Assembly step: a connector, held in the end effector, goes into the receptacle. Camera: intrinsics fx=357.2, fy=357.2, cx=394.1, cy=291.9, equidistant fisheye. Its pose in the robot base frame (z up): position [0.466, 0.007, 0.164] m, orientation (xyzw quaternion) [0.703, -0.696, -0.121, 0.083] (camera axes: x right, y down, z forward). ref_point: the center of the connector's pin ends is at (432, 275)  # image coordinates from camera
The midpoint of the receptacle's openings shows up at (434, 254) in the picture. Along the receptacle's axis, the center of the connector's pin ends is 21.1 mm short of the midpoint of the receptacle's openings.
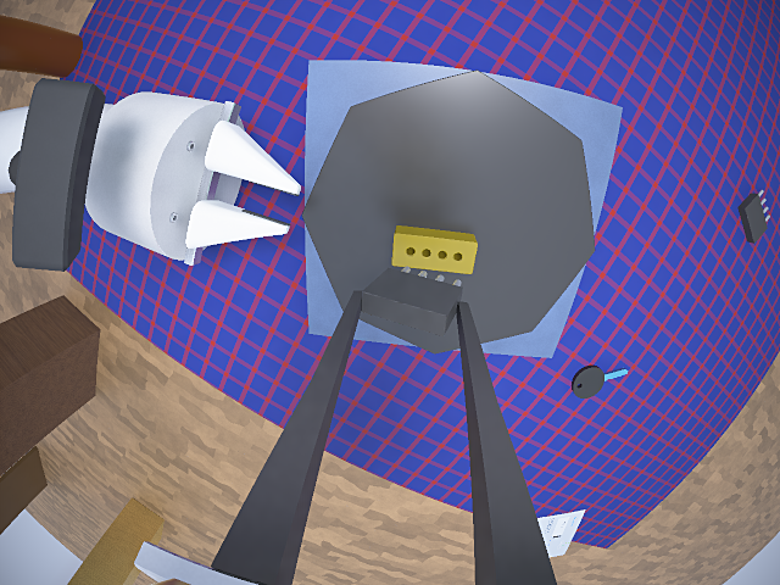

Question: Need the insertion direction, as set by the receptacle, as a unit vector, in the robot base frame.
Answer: [0.22, -0.02, -0.98]
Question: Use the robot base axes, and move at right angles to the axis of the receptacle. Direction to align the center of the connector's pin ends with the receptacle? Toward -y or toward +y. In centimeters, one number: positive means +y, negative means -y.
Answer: -0.1
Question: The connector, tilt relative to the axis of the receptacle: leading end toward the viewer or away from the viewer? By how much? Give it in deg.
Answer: 4 degrees away
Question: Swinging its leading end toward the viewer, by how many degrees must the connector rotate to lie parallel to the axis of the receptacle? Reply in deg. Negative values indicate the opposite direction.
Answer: 4
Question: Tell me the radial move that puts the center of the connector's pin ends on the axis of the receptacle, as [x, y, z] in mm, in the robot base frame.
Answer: [1.4, -1.4, 0.3]
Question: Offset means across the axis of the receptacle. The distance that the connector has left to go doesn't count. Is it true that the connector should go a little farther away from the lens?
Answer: No
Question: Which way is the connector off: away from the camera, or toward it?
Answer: away
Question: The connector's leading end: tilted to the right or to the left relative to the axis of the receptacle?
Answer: Right
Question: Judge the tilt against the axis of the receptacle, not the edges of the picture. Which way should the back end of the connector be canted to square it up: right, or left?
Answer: It should be canted right.
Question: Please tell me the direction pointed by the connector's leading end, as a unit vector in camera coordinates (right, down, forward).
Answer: [0.39, -0.42, 0.82]
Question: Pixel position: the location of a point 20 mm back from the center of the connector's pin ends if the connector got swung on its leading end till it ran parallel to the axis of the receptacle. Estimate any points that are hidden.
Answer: (433, 298)
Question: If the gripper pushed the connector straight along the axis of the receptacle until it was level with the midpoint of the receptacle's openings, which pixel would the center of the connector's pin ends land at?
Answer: (431, 257)
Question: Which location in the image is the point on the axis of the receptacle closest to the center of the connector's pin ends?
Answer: (435, 273)
